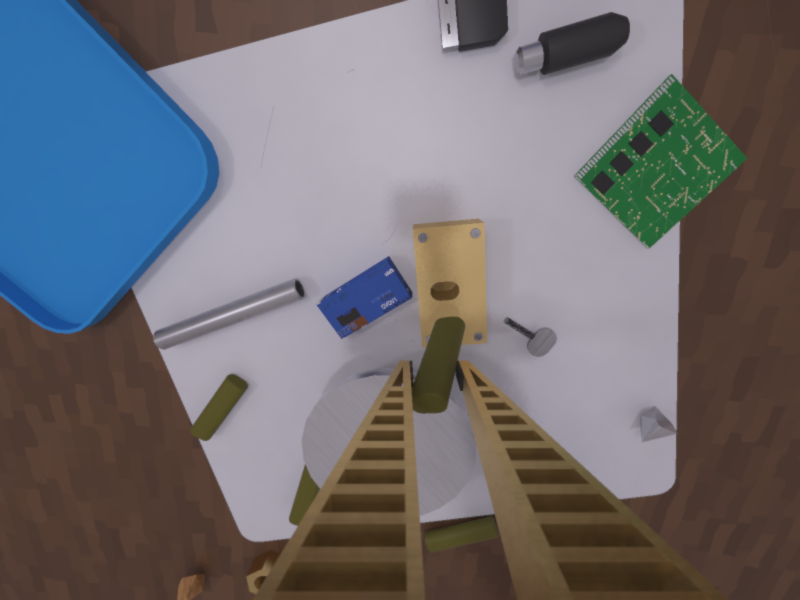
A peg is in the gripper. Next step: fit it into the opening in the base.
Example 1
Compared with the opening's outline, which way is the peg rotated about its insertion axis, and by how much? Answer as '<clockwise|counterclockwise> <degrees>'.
counterclockwise 12
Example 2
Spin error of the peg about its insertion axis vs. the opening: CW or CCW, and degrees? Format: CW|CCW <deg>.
CCW 12
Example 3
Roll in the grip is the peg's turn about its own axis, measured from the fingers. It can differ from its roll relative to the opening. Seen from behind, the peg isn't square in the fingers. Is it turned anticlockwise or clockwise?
anticlockwise
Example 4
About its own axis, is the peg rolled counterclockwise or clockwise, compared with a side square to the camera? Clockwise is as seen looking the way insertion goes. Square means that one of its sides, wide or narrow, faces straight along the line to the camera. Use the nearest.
Counterclockwise
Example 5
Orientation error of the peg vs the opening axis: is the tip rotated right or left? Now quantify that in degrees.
Right, 16°
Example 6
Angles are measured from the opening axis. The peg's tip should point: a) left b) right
a
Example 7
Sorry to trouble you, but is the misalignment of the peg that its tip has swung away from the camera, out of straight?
No
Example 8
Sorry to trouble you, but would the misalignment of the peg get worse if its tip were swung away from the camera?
No
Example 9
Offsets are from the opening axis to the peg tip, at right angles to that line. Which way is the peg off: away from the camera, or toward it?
away
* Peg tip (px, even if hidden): (449, 324)
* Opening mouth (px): (444, 291)
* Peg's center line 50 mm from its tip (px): (431, 388)
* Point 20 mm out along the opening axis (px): (447, 301)
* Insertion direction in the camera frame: [0.05, -0.31, 0.95]
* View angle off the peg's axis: 35°
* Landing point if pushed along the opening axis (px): (446, 306)
